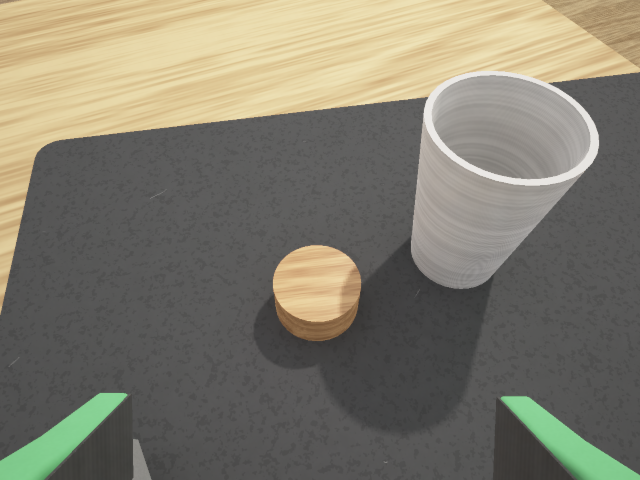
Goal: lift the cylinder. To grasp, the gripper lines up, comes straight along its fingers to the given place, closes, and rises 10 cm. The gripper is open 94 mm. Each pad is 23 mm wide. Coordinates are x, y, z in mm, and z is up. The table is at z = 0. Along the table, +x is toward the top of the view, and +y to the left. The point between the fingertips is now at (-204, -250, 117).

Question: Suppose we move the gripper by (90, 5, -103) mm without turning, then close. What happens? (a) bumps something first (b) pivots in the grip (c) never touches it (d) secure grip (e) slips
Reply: d

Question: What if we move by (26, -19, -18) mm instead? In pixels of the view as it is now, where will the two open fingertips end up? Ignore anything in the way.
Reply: (227, 364) and (516, 366)

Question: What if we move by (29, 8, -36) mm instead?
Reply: (160, 374) and (423, 376)

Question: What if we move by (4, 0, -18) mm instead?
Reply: (155, 435) and (473, 438)
